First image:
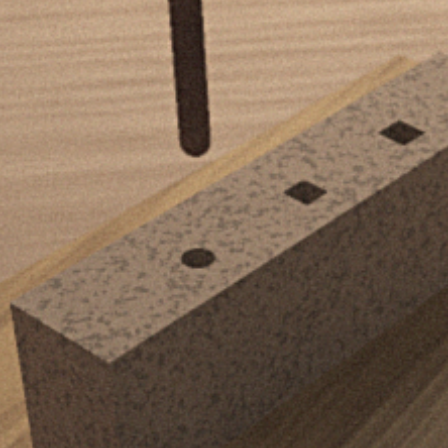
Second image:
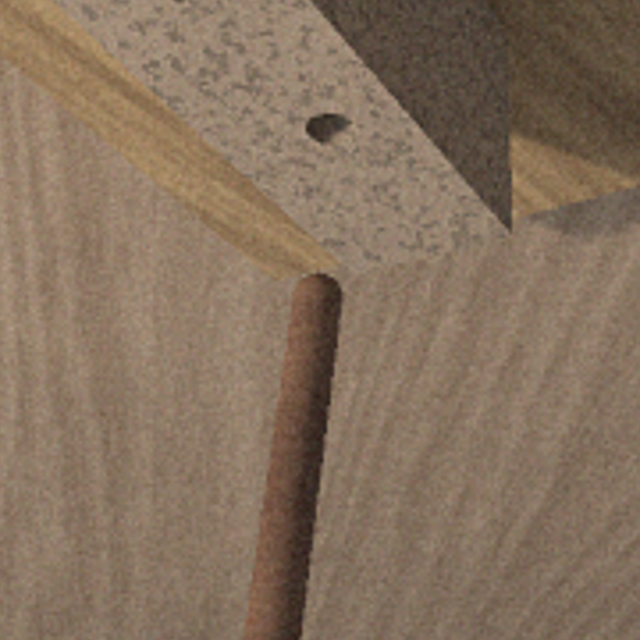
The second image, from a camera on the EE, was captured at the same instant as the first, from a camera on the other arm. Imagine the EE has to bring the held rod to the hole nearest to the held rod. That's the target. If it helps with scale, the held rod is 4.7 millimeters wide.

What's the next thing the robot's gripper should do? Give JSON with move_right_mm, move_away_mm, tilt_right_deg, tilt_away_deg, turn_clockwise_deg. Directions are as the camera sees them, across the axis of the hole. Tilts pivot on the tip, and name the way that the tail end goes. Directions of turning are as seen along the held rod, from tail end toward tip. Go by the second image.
{"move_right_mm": 0.0, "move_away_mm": 0.5, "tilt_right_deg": 3, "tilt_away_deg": -1, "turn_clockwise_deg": 0}
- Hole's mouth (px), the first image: (198, 258)
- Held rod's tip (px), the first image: (196, 155)
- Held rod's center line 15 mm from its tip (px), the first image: (189, 58)
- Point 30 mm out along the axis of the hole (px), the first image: (188, 82)
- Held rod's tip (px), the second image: (321, 276)
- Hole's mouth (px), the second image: (331, 129)
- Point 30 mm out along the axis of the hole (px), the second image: (312, 388)
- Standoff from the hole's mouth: 18.2 mm
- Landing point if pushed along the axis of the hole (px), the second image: (331, 126)
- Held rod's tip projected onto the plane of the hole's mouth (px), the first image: (201, 257)
